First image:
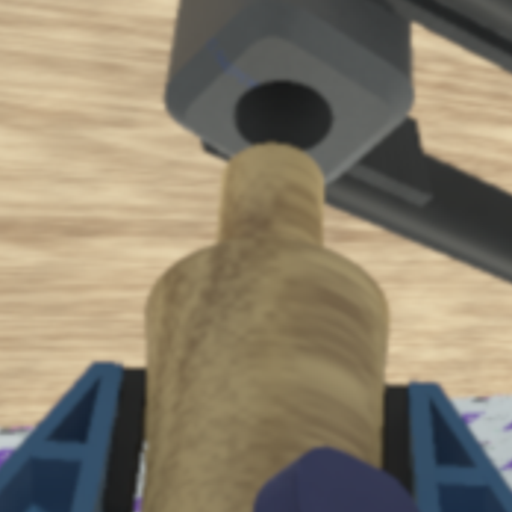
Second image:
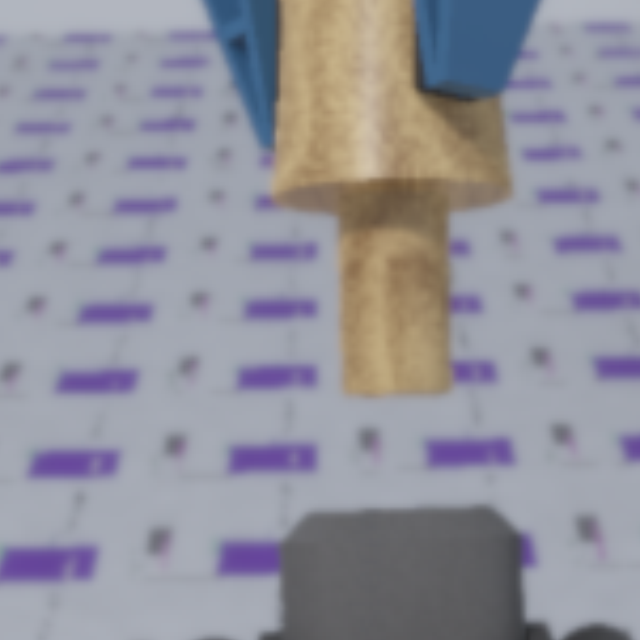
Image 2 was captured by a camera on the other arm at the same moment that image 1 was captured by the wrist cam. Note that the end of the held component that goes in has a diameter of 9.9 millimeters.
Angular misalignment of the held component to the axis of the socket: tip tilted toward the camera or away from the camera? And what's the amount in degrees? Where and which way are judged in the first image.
0°
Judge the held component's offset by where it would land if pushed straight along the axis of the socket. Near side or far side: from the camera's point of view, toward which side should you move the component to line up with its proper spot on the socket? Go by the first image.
Far side
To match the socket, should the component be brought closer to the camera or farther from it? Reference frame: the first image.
Farther
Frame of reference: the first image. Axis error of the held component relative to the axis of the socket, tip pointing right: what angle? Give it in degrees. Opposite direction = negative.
-1
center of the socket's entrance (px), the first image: (283, 117)
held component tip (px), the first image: (272, 179)
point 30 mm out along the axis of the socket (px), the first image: (267, 357)
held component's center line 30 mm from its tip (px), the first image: (263, 448)
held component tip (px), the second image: (397, 395)
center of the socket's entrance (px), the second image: (393, 508)
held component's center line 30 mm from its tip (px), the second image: (389, 49)
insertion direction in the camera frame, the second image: [0.04, 1.00, 0.06]
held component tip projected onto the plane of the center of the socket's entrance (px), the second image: (401, 508)
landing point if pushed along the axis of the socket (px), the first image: (277, 108)
